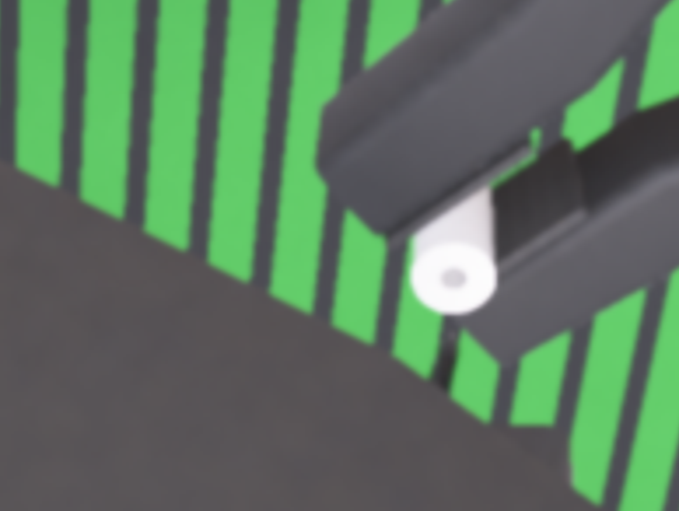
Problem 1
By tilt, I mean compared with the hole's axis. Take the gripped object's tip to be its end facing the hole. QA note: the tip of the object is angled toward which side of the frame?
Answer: Right
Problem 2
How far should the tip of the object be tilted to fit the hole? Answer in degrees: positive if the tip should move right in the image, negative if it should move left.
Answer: -9°
